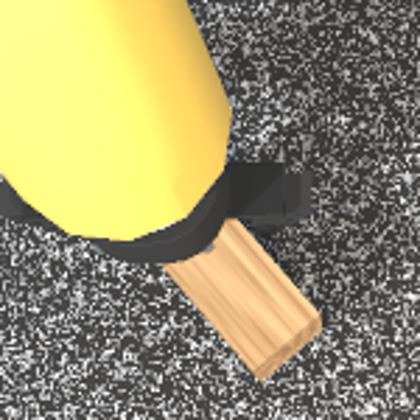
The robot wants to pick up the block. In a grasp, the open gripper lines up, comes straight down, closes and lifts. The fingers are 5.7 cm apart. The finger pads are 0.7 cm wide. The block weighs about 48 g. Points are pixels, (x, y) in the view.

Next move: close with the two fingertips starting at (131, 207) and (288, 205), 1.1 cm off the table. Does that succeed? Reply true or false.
false
